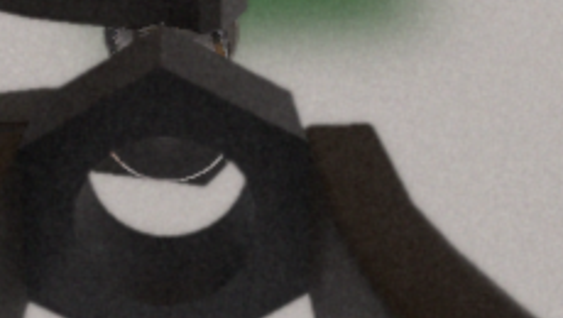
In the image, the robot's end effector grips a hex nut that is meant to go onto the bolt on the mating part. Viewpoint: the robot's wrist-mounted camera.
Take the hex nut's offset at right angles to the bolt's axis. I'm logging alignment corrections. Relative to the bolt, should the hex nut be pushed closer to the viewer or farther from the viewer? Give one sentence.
It should be pushed closer to the viewer.
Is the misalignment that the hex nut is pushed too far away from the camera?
Yes
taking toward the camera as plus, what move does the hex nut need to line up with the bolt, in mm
+1.9 mm
